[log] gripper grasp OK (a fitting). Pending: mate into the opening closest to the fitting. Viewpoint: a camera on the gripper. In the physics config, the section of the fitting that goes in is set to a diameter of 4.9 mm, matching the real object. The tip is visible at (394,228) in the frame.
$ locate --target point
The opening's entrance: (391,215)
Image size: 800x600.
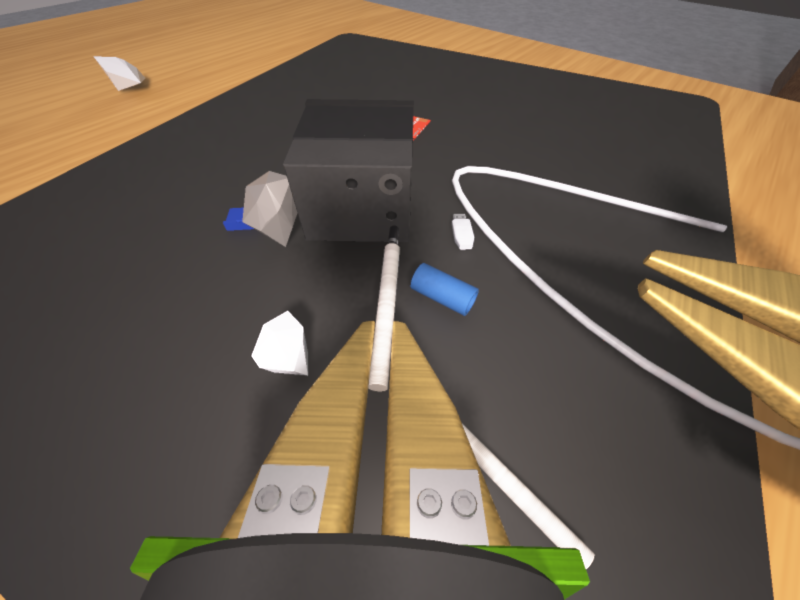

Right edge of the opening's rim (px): (396,216)
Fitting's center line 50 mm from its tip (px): (385,311)
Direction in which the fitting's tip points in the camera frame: [0.06, -0.81, 0.58]
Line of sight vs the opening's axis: 39 degrees
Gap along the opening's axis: 9.9 mm
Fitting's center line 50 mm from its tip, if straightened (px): (390,309)
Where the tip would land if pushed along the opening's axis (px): (394,216)

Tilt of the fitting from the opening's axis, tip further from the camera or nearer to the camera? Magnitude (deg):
Nearer, 2 degrees

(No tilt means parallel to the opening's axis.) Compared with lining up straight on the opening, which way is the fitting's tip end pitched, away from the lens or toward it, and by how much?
Toward the lens, 2°

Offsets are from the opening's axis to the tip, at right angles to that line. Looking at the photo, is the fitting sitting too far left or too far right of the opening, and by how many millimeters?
Too far right, 1.9 mm

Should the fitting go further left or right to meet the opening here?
left

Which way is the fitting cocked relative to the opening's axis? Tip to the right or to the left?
Right

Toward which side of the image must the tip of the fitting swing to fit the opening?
Left
